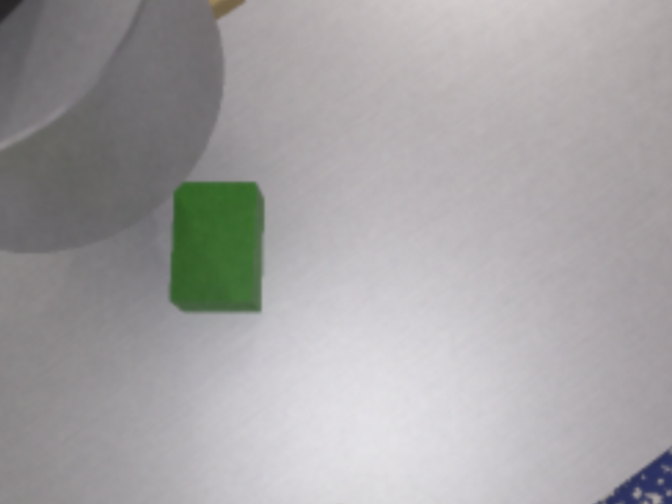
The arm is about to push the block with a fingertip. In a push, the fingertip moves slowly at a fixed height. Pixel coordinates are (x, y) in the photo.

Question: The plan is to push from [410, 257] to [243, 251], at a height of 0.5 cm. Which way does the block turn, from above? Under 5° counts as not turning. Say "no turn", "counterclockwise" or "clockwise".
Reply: no turn
